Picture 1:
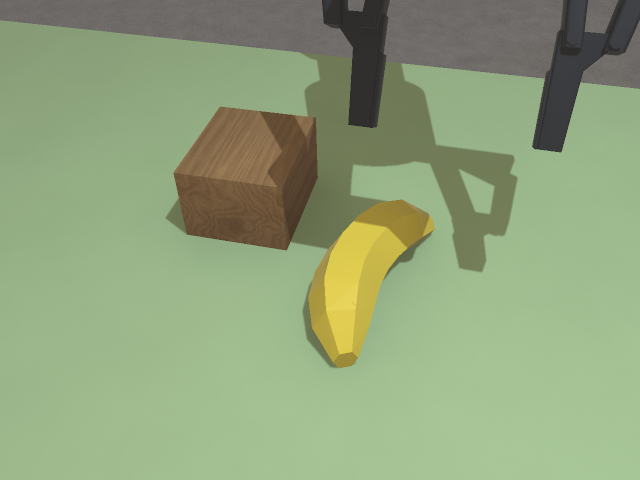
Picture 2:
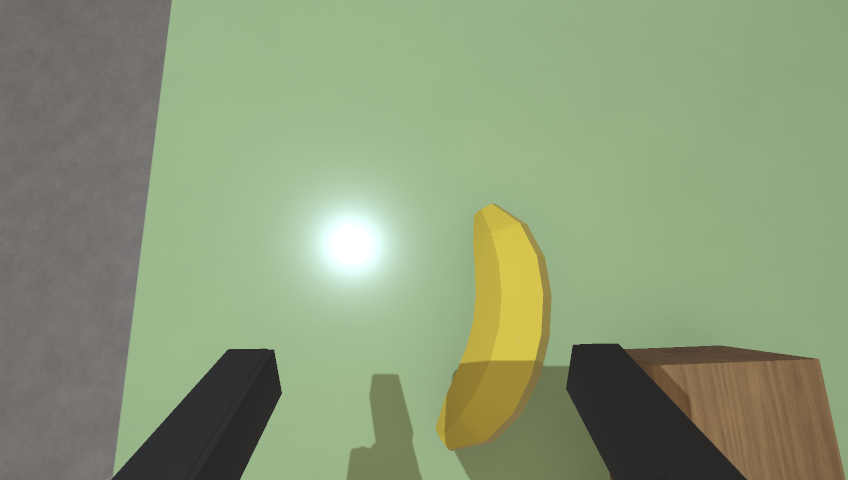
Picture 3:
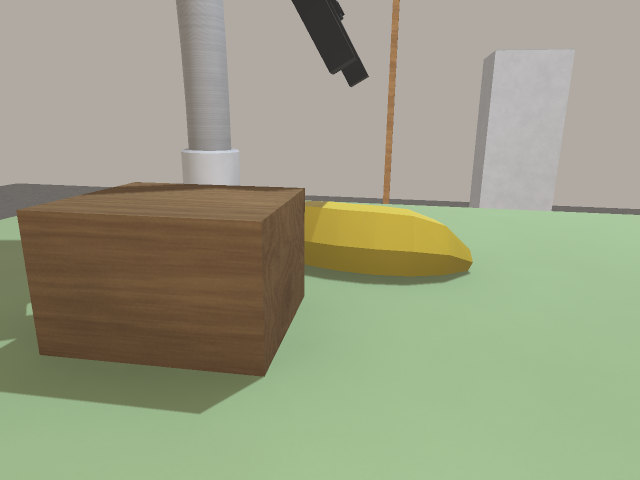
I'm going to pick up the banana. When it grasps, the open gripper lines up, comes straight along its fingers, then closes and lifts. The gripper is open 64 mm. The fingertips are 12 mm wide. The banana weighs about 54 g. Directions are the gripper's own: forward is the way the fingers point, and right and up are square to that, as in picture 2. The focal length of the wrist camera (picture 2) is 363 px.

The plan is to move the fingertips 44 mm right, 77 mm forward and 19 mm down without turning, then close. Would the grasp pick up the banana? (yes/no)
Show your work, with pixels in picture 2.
Open fingertips: [449, 285] and [595, 283]
Their height above the table: 12 mm
Way in: clear.
The fingers overlap it by 22 mm from their tips.
Width at the pads: 32 mm
Once gripped, the pads press on it about 5° from head-on.
Weight: about 54 g
Center of mass: [501, 325]
The pads can hold that.
Answer: yes

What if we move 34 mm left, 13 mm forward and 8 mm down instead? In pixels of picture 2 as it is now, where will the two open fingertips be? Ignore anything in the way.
[168, 364] and [414, 360]

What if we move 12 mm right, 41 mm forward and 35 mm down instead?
[369, 372] and [546, 369]

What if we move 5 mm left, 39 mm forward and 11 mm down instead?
[311, 318] and [504, 315]

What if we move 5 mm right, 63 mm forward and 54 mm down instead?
[362, 374] and [509, 371]

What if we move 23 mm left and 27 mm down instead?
[199, 462] and [459, 458]

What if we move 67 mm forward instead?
[341, 255] and [503, 253]
